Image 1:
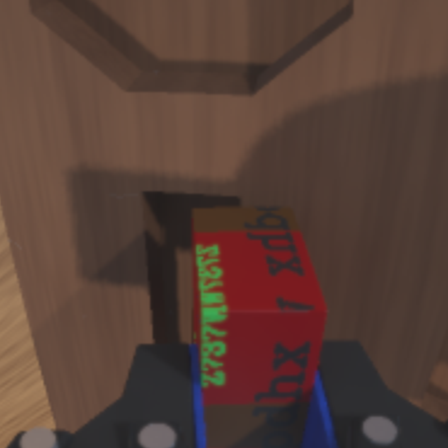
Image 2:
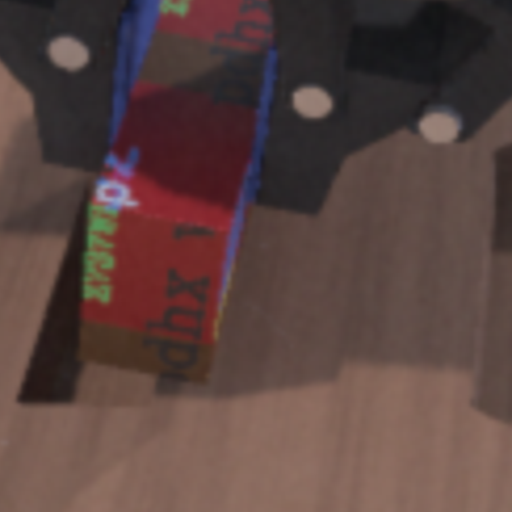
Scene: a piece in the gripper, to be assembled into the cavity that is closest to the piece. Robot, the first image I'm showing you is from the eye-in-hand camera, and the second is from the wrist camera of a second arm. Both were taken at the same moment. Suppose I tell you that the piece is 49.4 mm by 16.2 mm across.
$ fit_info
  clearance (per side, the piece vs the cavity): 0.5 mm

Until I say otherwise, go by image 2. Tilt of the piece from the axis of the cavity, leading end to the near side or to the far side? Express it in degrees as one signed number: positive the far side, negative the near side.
4
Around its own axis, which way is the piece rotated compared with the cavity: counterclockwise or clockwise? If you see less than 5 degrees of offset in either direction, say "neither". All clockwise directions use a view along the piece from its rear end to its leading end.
neither
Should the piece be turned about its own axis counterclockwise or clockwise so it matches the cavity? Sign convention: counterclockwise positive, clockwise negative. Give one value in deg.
1
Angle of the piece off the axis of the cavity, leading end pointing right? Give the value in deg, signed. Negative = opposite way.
-12
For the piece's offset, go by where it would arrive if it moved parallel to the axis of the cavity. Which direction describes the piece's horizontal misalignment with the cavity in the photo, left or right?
Right
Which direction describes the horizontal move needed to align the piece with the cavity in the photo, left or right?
Left
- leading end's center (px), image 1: (235, 324)
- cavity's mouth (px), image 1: (193, 309)
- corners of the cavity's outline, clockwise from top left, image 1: (141, 190), (241, 197), (234, 403), (157, 394)
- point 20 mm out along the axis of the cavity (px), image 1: (173, 381)
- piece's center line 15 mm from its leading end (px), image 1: (244, 381)
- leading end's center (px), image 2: (183, 234)
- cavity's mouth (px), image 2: (124, 260)
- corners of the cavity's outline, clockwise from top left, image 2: (102, 135), (218, 137), (149, 407), (15, 403)
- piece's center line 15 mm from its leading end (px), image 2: (194, 152)
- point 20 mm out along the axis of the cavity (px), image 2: (100, 151)
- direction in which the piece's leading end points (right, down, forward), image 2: [-0.18, 0.76, 0.62]
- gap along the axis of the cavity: 4.5 mm
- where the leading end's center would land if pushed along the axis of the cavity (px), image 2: (188, 257)
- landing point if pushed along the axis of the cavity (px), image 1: (238, 309)
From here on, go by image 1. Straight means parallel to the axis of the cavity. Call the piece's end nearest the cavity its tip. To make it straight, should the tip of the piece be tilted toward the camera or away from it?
The tip should be tilted 3° toward the camera.
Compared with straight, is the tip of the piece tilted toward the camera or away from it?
The tip is tilted 3° away from the camera.
